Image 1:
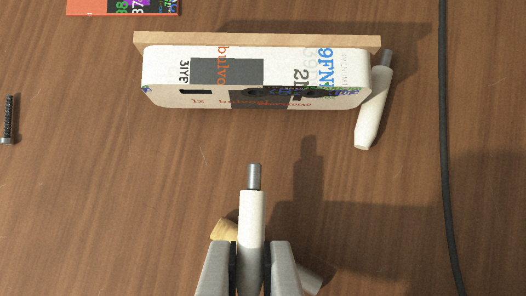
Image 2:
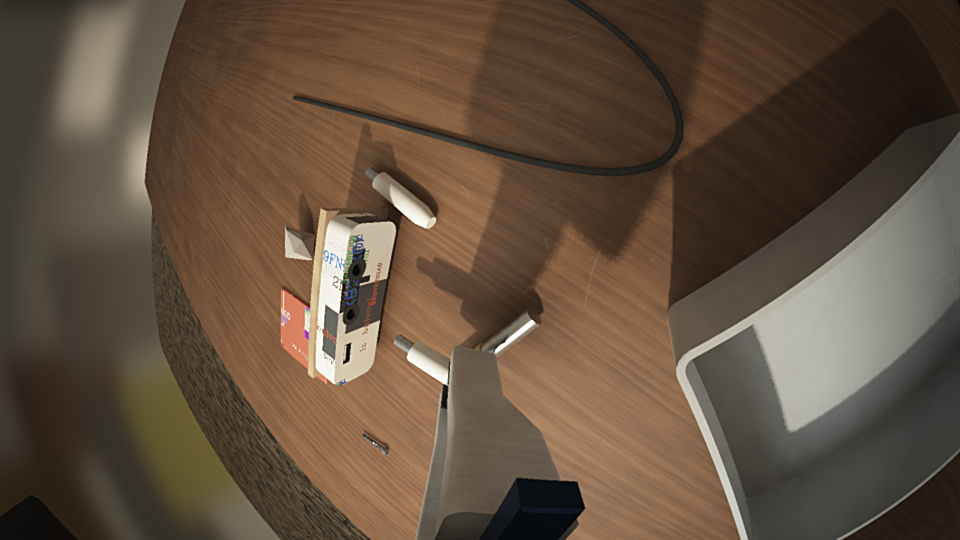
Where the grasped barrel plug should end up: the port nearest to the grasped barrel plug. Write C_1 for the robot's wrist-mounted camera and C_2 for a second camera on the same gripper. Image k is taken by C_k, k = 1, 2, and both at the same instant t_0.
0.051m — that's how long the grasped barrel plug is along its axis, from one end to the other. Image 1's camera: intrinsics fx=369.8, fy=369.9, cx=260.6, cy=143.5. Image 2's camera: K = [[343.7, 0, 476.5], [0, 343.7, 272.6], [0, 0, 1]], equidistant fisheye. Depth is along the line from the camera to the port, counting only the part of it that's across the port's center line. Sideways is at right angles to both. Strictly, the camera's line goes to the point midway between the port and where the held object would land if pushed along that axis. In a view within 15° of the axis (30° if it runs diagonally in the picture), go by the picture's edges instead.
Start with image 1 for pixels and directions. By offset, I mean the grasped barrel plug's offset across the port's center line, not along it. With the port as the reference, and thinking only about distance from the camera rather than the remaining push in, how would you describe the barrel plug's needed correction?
Closer to the camera

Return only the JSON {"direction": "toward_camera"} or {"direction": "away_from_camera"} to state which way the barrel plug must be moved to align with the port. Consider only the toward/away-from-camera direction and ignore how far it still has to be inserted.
{"direction": "toward_camera"}

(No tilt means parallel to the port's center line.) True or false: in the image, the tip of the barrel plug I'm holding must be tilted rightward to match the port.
False
